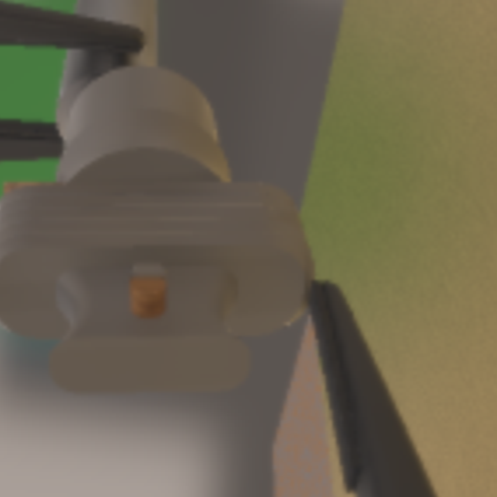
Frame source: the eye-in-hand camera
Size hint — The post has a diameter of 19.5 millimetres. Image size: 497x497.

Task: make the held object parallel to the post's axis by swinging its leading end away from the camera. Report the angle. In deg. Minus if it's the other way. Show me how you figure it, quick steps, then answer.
If it were straight, the held object would be seen about 30° from end-on
It's seen about 26° from end-on
Its tail end leans 30 - 26 = 4° closer to the camera, so its leading end points farther from the camera
Final answer: -4
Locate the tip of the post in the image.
[107, 118]
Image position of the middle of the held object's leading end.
[141, 133]
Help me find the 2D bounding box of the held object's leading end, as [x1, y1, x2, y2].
[67, 65, 214, 197]
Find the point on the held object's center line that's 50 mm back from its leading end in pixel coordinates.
[147, 298]
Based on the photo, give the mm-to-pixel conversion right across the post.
5.3
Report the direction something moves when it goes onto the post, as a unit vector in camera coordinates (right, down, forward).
[0.00, -0.63, 0.78]
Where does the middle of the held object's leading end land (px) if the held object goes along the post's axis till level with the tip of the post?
[141, 116]
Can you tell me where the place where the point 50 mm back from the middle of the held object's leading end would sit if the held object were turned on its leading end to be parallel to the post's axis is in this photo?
[139, 320]
